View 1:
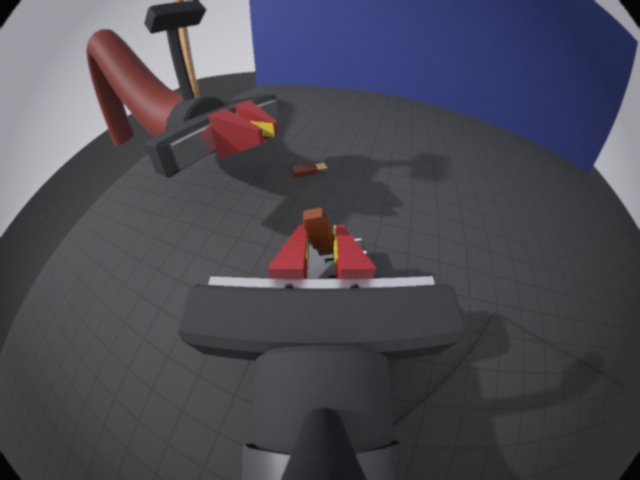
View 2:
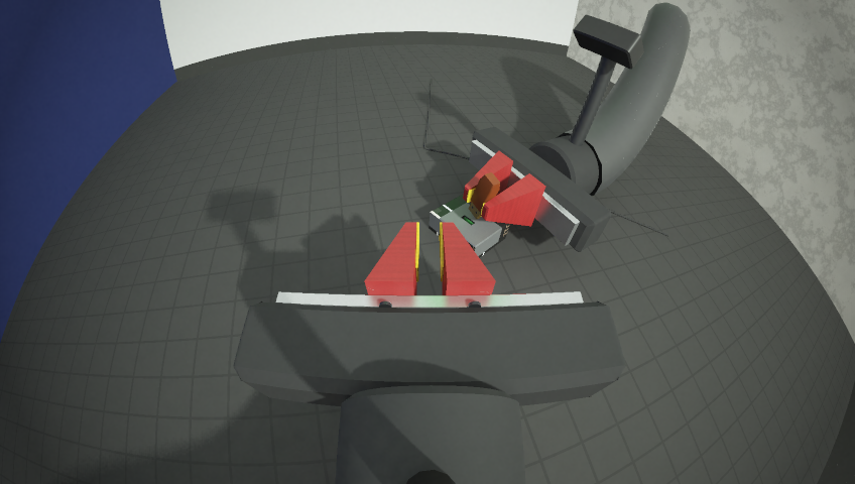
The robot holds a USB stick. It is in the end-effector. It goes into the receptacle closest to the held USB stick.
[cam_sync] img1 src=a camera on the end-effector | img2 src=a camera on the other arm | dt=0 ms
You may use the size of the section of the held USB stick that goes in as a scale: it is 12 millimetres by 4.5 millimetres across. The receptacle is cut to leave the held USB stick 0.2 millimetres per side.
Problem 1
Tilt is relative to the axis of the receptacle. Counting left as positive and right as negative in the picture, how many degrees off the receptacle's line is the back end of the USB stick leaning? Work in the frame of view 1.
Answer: 13°
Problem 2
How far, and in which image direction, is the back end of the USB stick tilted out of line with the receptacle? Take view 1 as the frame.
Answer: 13° to the left
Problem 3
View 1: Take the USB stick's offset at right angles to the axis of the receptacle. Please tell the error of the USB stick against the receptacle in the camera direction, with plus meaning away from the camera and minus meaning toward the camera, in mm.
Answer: -1.4 mm
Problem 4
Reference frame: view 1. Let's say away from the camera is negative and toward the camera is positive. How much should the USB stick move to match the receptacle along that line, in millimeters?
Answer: -1.4 mm
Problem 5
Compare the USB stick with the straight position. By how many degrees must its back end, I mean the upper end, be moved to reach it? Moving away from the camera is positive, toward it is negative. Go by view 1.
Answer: +4°
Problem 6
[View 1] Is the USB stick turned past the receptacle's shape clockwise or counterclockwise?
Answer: clockwise
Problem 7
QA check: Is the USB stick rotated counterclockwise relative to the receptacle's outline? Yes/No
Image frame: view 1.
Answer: No
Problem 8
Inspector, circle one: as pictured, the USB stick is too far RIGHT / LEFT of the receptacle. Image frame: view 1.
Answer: Left
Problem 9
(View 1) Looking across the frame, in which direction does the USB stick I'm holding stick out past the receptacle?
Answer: To the left.
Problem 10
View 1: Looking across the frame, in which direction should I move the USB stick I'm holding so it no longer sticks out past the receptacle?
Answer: To the right.
